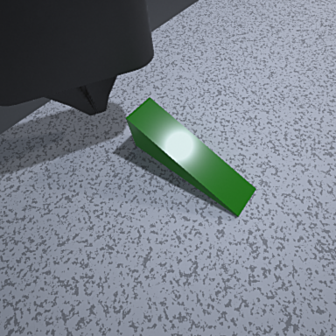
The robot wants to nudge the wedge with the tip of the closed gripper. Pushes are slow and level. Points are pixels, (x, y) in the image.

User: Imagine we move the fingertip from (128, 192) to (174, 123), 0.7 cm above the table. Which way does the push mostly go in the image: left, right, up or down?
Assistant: up

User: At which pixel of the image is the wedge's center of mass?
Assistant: (176, 148)

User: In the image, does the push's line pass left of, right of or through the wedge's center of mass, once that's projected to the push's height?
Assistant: Left of it

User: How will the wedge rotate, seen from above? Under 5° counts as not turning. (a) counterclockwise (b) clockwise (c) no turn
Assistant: b
